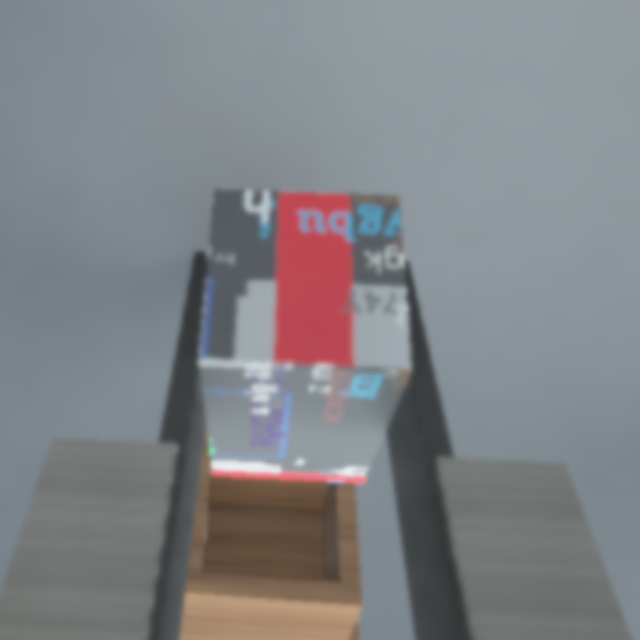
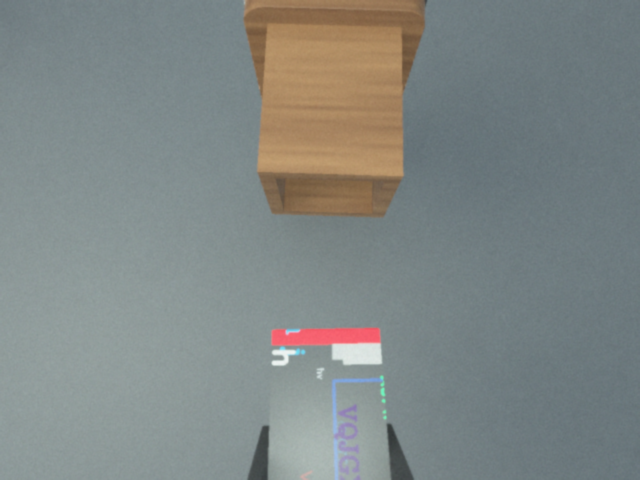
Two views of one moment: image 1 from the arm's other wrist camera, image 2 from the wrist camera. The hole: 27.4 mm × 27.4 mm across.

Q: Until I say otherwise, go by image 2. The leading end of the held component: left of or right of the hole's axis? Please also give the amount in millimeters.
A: 0.2 mm right
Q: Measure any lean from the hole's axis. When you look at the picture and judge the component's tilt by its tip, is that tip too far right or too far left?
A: The tip is too far left.
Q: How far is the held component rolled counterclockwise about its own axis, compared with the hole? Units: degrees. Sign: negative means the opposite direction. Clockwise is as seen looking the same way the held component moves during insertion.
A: 0
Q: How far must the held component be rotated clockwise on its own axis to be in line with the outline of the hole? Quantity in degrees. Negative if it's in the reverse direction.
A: 0
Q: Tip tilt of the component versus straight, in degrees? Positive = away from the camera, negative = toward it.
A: +13°
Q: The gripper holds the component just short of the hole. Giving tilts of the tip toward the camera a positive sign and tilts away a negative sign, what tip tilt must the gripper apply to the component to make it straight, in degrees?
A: +13°
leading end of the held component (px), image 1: (289, 406)
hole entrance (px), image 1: (272, 510)
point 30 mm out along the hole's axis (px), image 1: (285, 435)
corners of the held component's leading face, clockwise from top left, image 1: (223, 337), (359, 343), (363, 482), (213, 475)
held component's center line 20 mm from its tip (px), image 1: (295, 362)
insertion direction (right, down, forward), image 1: [-0.06, 0.73, 0.68]
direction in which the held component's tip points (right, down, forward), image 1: [0.00, 0.56, 0.83]
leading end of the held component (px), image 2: (325, 341)
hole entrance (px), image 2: (328, 197)
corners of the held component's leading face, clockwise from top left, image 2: (272, 329), (379, 327), (368, 352), (280, 353)
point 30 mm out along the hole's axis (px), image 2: (325, 304)
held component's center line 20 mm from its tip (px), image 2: (327, 424)
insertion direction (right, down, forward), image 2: [0.03, -0.97, 0.24]
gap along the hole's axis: 39.6 mm
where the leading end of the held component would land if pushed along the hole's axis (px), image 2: (329, 197)
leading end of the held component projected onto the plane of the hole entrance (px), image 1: (272, 510)
